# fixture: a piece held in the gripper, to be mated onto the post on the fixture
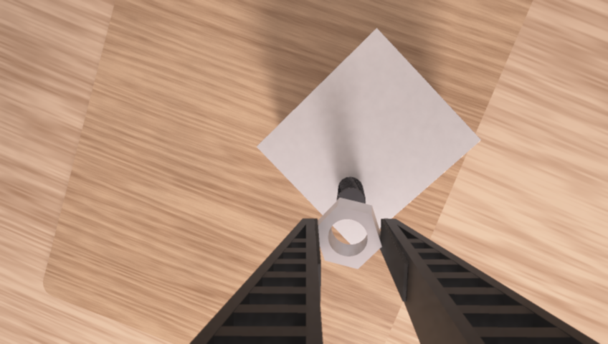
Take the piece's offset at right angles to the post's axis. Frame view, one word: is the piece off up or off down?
down
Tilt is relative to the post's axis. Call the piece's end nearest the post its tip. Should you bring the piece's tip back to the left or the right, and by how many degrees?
The left, 4°
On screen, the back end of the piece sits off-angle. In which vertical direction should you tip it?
Up
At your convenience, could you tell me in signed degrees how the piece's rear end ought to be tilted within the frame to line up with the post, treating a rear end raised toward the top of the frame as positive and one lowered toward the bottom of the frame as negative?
+4°
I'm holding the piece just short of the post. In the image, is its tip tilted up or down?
Up
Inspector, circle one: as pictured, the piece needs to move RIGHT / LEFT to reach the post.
Right
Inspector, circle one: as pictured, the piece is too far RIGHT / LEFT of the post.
Left
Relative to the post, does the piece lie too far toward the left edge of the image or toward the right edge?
It lies too far toward the left edge.
